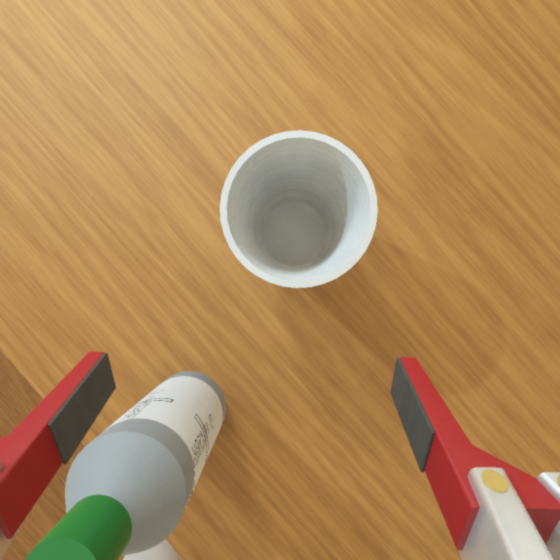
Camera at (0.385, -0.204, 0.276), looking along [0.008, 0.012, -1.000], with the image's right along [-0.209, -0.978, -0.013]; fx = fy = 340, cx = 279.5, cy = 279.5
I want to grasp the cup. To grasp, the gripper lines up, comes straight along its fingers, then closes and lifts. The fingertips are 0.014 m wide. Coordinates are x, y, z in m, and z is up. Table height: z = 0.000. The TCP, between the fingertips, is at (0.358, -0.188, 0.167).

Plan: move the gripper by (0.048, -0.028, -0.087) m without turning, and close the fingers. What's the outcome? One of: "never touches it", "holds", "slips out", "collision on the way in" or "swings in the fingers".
holds

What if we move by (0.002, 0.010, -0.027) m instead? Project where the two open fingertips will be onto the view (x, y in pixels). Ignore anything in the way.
(120, 353) and (345, 357)

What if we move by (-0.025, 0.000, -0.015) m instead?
(147, 427) and (394, 432)
